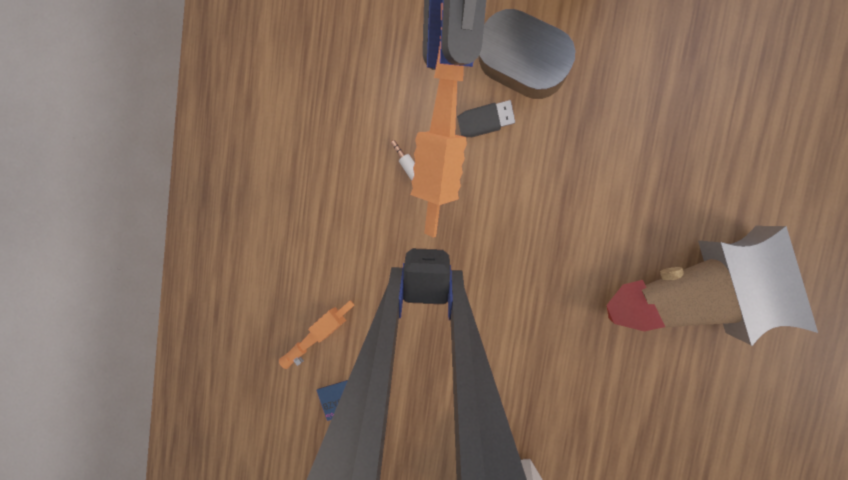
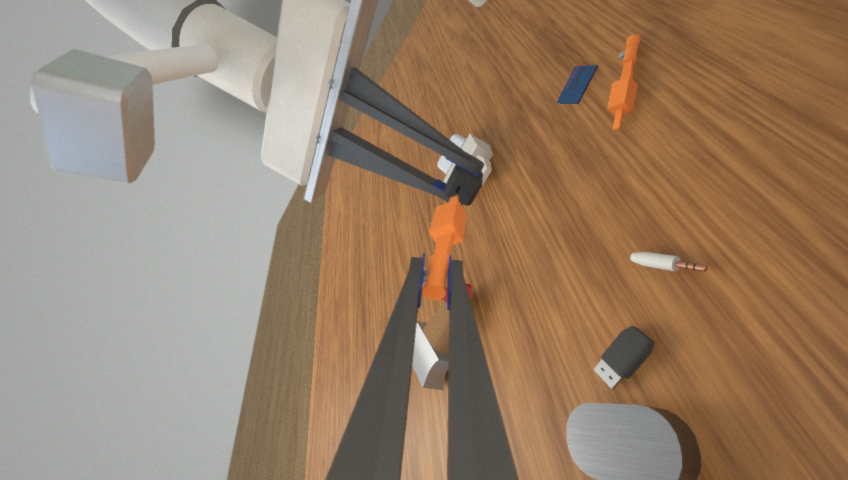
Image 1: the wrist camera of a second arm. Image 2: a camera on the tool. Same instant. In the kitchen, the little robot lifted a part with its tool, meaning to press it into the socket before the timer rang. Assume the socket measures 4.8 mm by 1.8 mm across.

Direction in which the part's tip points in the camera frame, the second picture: [0.17, -0.60, 0.78]
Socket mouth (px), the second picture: (458, 189)
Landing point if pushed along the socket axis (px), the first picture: (428, 260)
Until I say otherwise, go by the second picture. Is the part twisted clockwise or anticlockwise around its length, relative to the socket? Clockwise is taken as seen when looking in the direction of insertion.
Clockwise
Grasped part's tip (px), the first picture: (430, 235)
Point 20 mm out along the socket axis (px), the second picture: (454, 207)
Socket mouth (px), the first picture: (429, 258)
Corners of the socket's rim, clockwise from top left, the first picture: (422, 257), (435, 258), (435, 260), (422, 259)
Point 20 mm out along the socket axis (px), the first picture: (431, 209)
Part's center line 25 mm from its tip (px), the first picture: (438, 167)
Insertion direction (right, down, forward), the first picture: [-0.04, 0.90, 0.43]
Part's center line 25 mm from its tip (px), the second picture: (448, 223)
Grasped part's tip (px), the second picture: (454, 197)
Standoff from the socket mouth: 10.4 mm
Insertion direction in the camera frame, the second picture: [0.16, -0.55, 0.82]
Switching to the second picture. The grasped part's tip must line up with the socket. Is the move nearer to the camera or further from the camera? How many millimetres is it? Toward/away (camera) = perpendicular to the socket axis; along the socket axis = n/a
0.4 mm further
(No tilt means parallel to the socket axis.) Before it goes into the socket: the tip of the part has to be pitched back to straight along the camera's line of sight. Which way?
Away from the lens
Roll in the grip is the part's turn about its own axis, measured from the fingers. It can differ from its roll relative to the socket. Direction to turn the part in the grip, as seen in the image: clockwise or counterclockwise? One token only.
clockwise
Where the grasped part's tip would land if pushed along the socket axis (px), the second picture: (456, 188)
